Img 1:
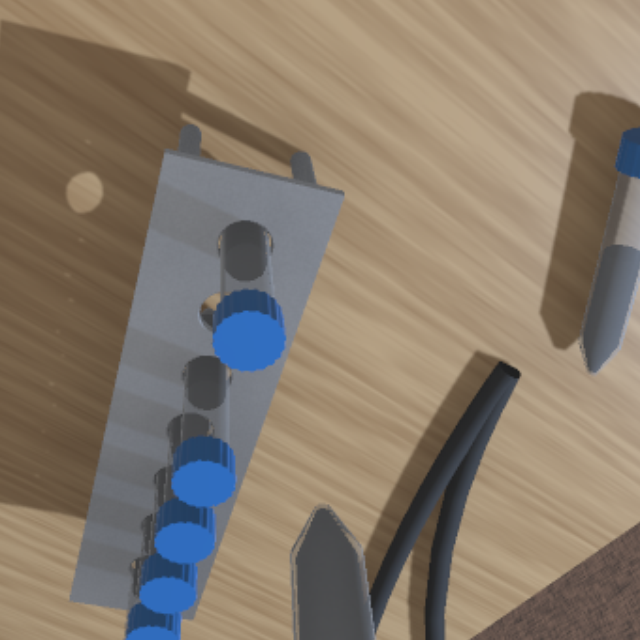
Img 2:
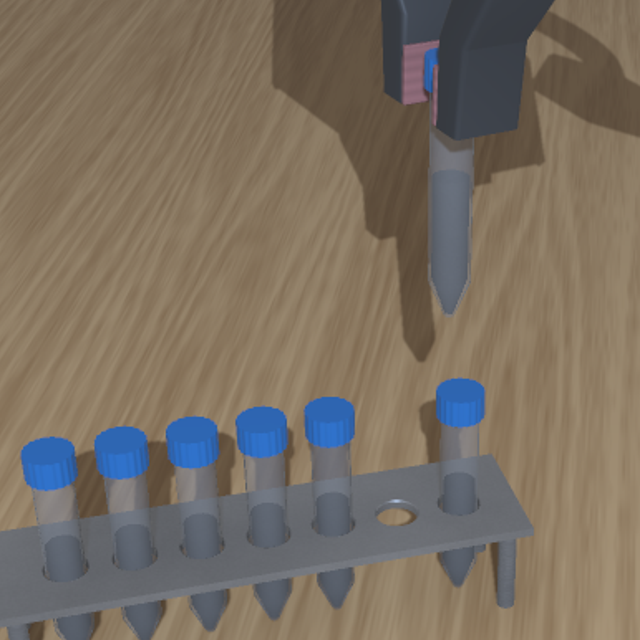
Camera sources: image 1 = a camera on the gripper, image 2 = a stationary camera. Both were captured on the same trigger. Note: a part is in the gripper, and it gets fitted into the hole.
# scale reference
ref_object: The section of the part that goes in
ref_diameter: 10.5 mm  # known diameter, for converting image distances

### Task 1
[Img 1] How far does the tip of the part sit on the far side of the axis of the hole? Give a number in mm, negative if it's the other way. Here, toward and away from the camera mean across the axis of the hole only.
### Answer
-6.0
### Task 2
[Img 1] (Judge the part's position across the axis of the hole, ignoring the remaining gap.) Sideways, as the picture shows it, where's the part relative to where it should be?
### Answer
Too far right
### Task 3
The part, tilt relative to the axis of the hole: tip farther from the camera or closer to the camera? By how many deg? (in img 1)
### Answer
farther, 1.8 degrees
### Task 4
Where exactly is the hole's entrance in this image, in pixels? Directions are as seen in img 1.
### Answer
(224, 314)
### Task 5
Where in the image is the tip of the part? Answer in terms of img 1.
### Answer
(322, 509)
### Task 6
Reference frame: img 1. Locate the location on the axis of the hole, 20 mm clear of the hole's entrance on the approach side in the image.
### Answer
(224, 366)
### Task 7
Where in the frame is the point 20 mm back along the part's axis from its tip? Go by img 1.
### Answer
(332, 616)
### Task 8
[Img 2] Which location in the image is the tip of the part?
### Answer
(448, 315)
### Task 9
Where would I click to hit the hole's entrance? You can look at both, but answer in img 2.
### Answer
(396, 512)
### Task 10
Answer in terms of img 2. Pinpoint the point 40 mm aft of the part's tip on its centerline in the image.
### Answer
(451, 162)
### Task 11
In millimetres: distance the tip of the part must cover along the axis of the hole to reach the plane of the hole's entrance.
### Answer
67.5 mm
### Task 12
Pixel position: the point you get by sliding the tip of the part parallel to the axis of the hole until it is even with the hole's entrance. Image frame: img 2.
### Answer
(446, 533)
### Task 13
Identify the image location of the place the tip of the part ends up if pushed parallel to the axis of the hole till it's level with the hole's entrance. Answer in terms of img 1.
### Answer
(292, 287)
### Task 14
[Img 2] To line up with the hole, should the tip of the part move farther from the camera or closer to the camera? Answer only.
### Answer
farther
